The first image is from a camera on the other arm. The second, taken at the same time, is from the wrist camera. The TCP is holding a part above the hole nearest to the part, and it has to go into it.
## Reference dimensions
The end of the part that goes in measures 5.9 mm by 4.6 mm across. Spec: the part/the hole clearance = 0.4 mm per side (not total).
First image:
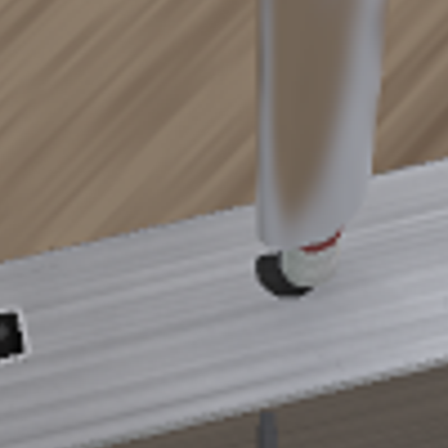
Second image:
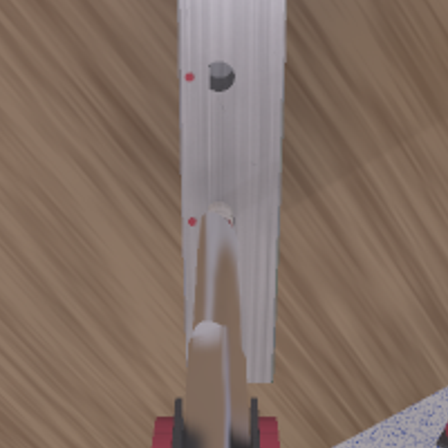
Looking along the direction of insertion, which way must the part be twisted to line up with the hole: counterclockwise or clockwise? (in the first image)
clockwise
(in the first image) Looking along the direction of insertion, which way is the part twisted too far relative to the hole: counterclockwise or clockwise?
counterclockwise
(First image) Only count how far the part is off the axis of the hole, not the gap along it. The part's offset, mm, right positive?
2.0 mm
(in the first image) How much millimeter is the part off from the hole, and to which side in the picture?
2.0 mm to the right
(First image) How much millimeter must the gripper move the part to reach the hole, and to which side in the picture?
2.0 mm to the left
